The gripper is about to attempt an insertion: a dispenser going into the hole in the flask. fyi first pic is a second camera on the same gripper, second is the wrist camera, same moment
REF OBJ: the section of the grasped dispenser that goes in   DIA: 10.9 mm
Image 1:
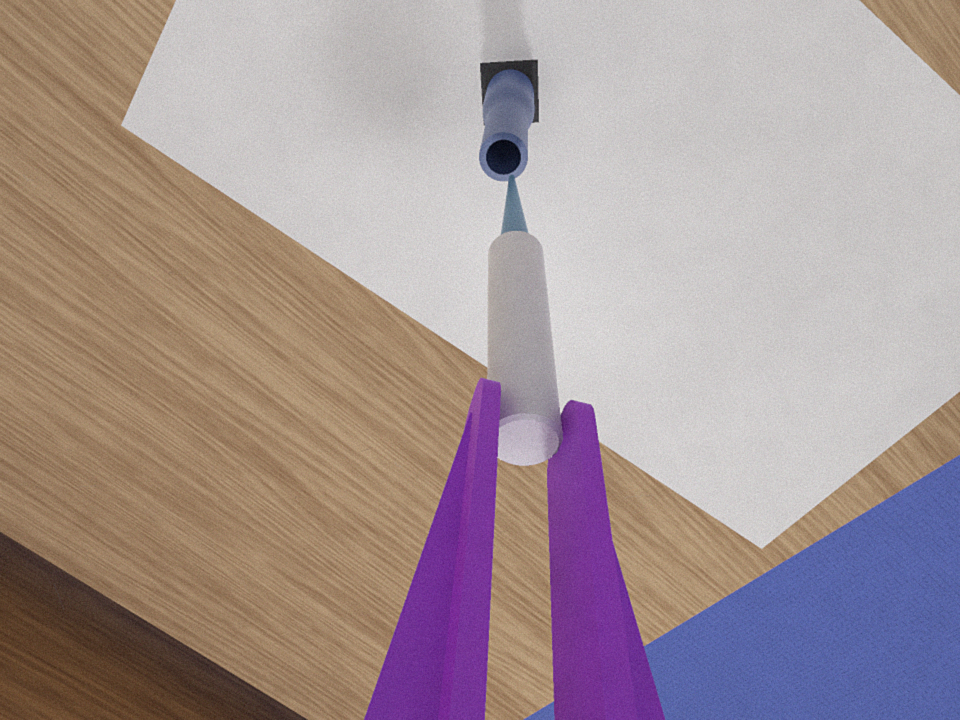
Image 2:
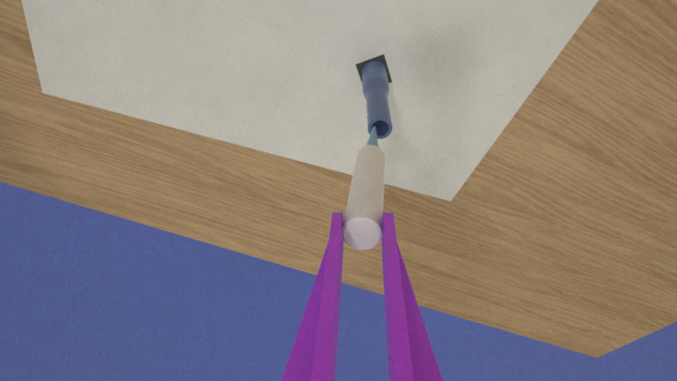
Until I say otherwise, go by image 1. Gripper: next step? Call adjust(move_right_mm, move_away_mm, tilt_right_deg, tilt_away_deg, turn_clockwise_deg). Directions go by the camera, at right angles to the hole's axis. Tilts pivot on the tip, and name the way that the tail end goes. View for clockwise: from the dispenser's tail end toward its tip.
adjust(-3.7, -5.0, -3, -9, 0)
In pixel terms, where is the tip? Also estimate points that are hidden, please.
x=511, y=177
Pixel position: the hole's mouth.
x=503, y=157
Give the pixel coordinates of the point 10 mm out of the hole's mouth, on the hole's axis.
x=502, y=165
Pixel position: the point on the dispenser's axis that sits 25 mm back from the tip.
x=513, y=211
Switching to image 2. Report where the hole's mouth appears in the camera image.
x=380, y=128
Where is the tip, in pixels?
x=374, y=127
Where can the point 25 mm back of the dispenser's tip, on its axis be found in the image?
x=372, y=140
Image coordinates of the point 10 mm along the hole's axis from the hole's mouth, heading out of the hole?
x=380, y=134
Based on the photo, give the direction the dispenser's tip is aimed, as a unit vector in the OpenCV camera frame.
[0.12, -0.51, 0.85]
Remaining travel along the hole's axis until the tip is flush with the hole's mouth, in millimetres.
7.0 mm
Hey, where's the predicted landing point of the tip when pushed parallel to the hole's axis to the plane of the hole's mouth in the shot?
x=374, y=123
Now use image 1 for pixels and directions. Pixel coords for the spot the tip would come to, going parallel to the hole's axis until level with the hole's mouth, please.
x=512, y=171
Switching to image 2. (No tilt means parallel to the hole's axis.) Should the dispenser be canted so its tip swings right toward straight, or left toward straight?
Left
